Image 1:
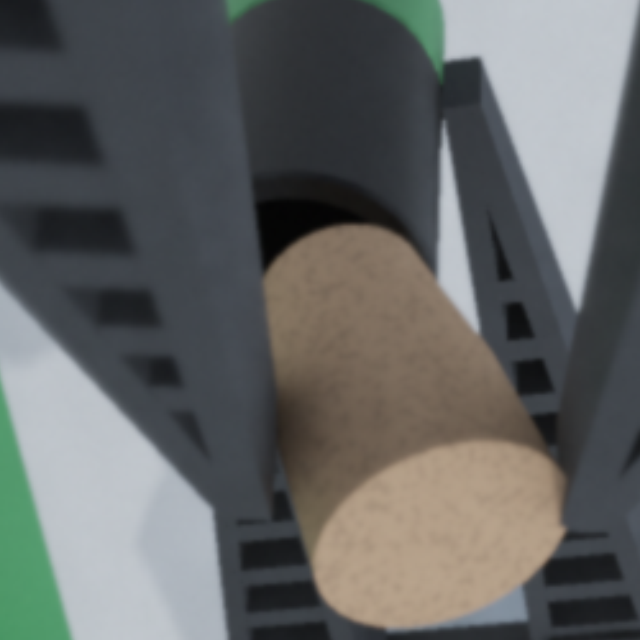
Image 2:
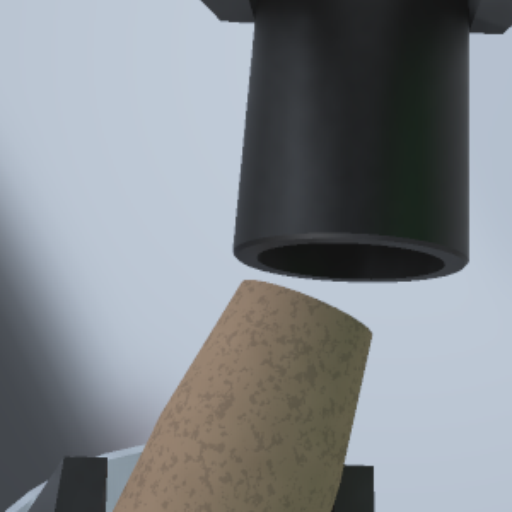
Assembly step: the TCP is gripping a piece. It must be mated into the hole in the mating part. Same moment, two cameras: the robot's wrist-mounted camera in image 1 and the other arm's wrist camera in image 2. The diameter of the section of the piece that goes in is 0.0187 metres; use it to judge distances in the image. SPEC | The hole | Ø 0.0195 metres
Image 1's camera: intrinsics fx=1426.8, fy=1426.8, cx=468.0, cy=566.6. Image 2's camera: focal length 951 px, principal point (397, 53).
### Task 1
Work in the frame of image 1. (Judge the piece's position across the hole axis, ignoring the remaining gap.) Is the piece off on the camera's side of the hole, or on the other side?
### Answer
the camera's side
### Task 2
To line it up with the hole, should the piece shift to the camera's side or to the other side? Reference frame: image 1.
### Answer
the other side
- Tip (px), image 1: (341, 296)
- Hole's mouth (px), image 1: (301, 289)
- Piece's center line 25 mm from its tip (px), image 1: (430, 505)
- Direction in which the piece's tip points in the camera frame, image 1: [-0.32, -0.74, 0.60]
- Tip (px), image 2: (306, 309)
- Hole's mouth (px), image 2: (351, 262)
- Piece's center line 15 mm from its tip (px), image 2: (247, 456)
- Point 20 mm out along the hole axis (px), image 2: (341, 473)
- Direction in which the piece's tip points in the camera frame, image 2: [0.34, -0.83, 0.44]
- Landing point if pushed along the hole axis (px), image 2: (309, 265)
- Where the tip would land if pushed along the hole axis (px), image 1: (344, 263)
